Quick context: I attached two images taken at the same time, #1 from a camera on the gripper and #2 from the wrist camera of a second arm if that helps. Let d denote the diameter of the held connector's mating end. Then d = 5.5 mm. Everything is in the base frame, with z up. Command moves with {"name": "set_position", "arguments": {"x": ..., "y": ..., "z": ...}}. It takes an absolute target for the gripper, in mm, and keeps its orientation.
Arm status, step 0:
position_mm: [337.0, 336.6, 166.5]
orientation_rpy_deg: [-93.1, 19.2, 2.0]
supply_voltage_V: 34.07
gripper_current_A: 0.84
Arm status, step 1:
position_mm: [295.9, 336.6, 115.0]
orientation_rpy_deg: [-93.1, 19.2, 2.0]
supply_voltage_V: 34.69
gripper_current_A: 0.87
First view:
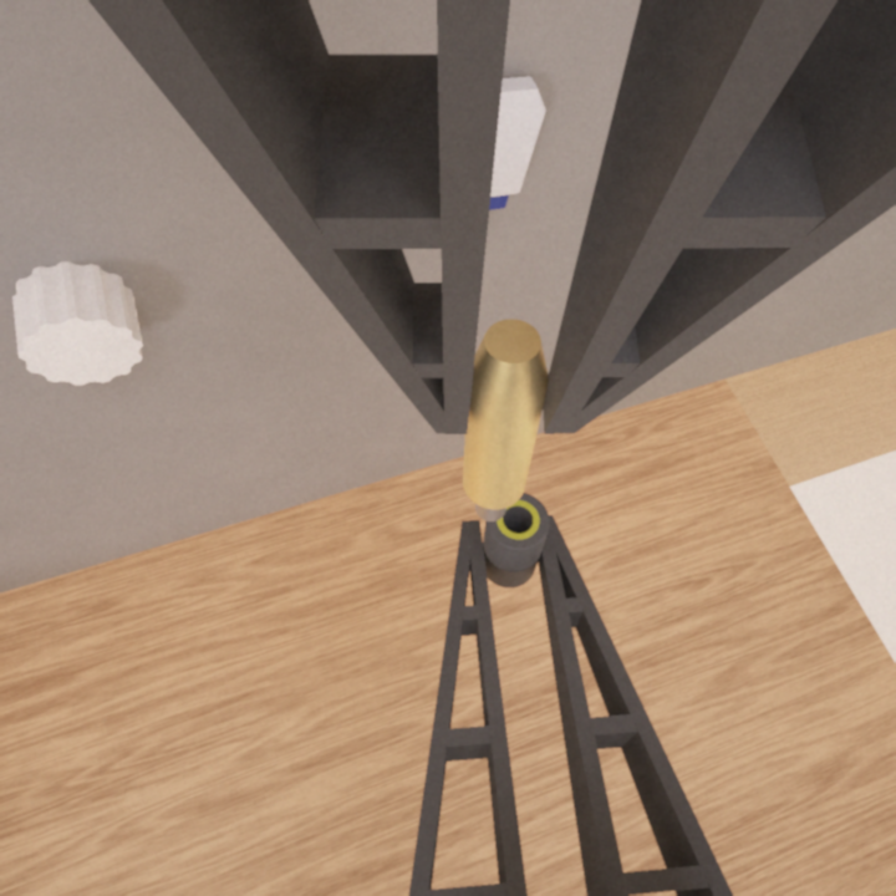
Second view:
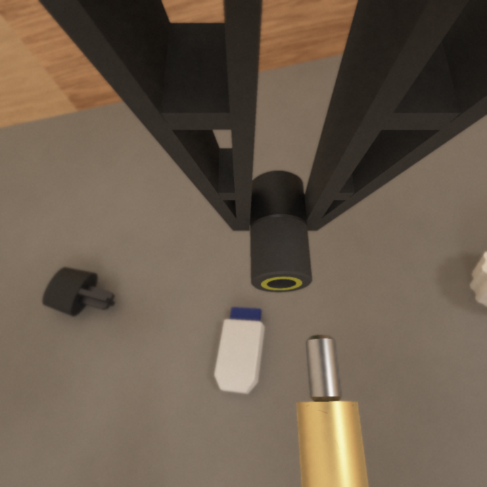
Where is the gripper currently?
[295.9, 336.6, 115.0]

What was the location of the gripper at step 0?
[337.0, 336.6, 166.5]
